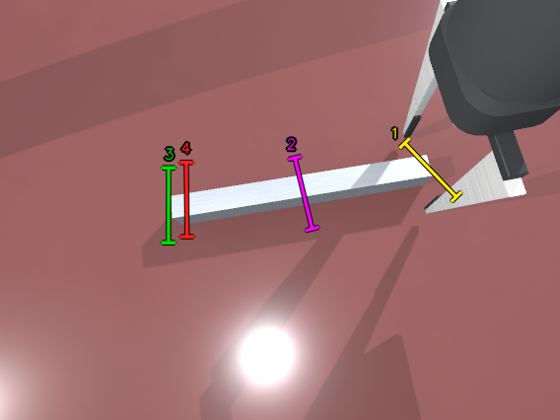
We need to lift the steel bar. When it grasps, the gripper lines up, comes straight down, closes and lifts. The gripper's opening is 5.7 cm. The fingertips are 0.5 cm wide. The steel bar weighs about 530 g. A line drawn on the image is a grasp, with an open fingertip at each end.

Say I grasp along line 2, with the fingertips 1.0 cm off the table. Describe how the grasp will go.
It's held firmly, and lifts cleanly.
